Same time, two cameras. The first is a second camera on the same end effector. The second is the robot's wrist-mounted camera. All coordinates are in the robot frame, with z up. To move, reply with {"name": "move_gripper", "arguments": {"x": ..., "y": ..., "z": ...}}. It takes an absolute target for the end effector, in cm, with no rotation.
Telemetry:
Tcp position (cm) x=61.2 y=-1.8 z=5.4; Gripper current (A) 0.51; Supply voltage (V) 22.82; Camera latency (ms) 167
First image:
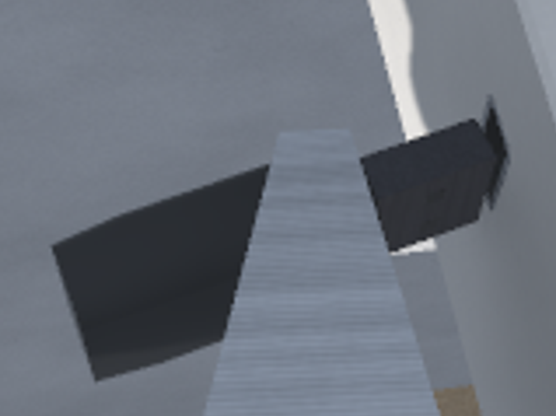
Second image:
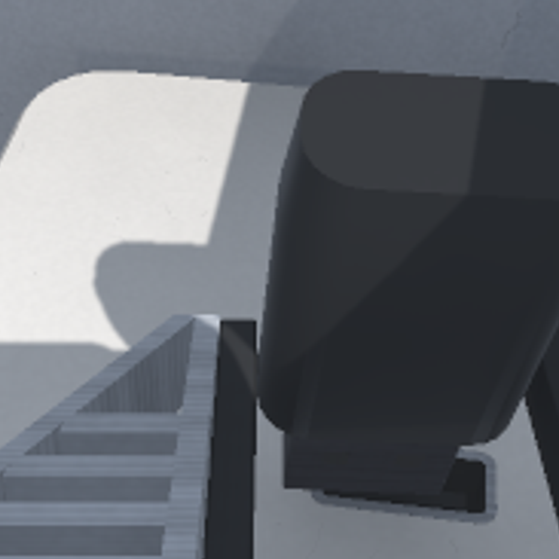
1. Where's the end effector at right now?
x=61.2 y=-1.8 z=5.4

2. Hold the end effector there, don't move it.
{"name": "move_gripper", "arguments": {"x": 61.2, "y": -1.8, "z": 5.4}}
